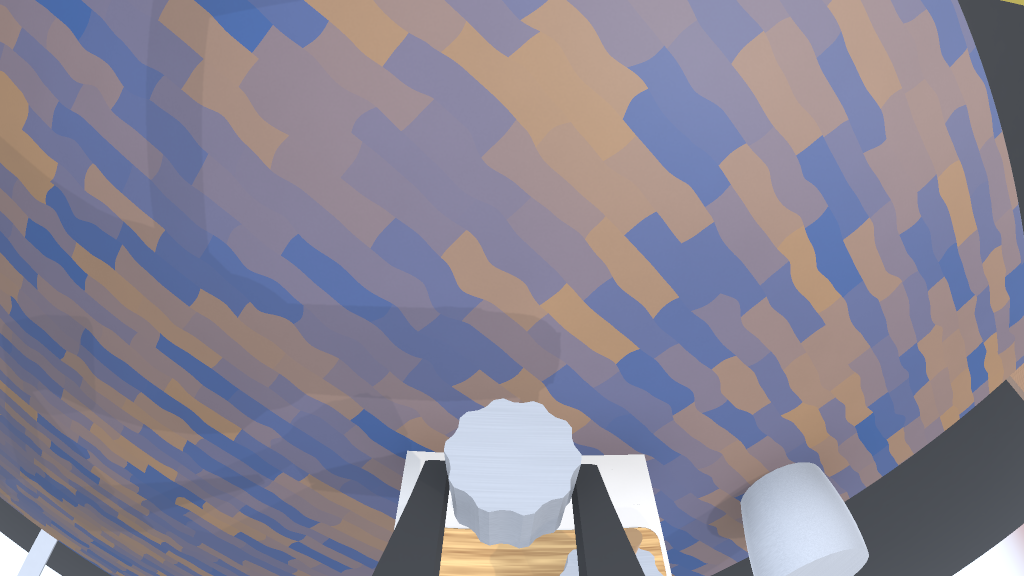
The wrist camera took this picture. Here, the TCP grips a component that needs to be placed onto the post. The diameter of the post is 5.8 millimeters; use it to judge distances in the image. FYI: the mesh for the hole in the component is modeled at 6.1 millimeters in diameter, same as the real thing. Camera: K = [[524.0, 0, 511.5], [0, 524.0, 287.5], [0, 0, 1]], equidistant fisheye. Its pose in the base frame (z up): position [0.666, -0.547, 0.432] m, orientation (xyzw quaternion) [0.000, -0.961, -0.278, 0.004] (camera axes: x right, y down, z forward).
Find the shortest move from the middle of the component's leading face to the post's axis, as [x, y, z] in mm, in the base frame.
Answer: [-31.5, 1.3, 12.8]
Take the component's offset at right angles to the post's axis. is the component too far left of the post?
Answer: yes
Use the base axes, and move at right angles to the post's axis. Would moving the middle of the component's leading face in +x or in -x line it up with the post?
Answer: -x
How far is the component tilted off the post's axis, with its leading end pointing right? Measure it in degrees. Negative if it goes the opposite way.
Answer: -1.8
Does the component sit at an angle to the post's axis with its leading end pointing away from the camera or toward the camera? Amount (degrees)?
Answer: Away, 9.6 degrees
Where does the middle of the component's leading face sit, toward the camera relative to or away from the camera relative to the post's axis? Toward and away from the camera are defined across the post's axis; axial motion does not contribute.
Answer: Away
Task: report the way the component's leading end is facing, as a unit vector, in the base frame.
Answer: [0.03, 0.99, -0.17]
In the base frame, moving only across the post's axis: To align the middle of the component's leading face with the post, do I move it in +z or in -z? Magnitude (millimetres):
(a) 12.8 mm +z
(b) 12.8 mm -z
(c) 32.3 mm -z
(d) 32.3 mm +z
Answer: a
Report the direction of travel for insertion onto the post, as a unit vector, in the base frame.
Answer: [0.04, 1.00, 0.00]
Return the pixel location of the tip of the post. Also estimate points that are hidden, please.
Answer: (631, 536)
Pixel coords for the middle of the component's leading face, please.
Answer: (510, 493)
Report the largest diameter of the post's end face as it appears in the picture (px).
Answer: 22 px
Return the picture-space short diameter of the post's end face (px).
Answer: 18 px
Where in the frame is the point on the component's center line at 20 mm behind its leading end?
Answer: (512, 457)
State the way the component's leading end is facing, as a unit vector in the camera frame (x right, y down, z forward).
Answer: [-0.03, 0.74, 0.67]
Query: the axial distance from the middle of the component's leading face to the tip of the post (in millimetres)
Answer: 2.7 mm
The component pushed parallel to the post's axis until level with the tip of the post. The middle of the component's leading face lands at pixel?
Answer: (509, 499)
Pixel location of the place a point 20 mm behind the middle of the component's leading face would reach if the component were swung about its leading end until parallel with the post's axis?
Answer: (513, 445)
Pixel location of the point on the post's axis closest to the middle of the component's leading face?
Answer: (634, 531)
